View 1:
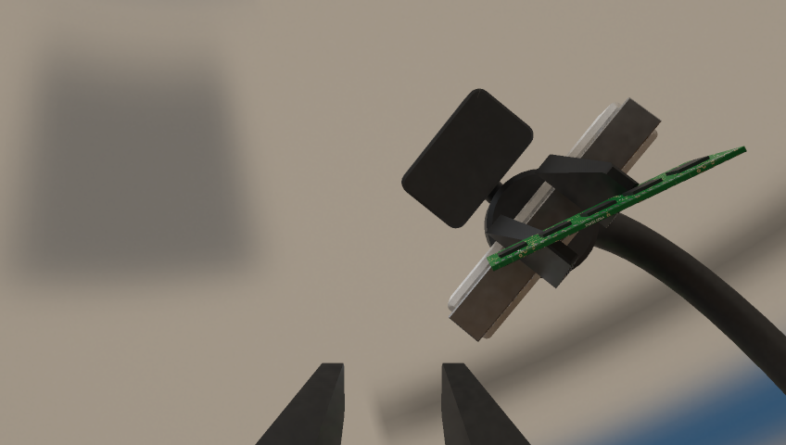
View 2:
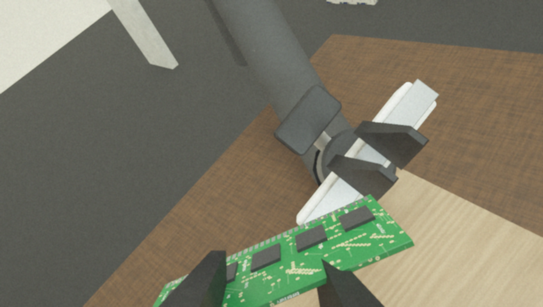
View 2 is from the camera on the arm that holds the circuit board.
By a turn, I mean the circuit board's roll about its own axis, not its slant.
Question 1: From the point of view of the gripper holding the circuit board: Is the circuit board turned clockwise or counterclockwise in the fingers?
counterclockwise

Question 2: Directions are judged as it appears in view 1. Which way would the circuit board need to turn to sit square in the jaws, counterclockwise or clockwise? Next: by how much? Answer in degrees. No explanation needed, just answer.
25 degrees counterclockwise

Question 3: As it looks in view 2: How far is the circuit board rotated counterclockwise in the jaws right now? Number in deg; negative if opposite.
25
